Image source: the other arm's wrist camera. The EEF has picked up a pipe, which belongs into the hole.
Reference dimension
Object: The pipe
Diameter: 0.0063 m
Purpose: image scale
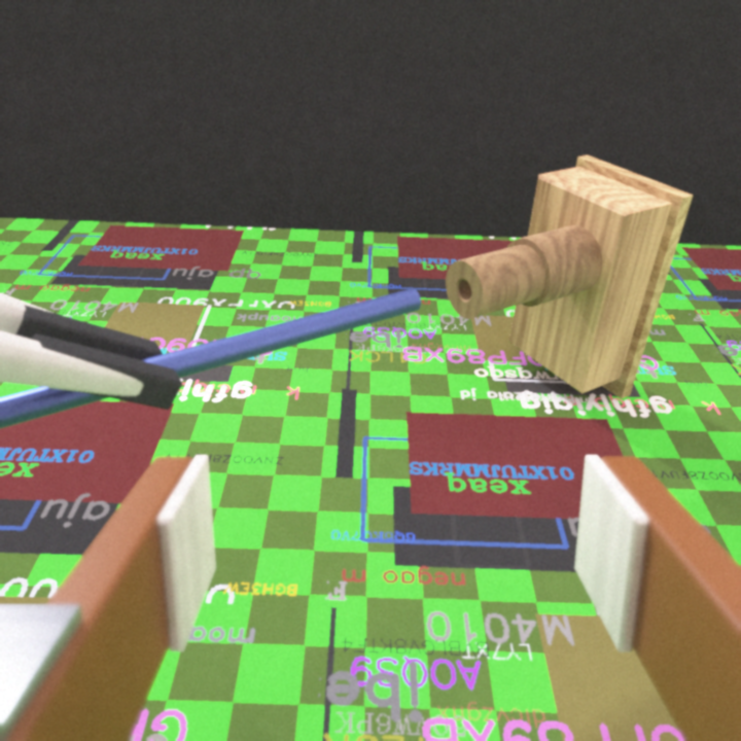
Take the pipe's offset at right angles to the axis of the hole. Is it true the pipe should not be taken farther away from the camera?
No
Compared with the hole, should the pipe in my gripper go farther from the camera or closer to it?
It should go farther from the camera.
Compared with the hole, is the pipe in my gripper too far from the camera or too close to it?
It's too close to the camera.
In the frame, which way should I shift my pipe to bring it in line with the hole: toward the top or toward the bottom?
bottom
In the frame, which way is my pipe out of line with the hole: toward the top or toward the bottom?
top
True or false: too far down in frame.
False
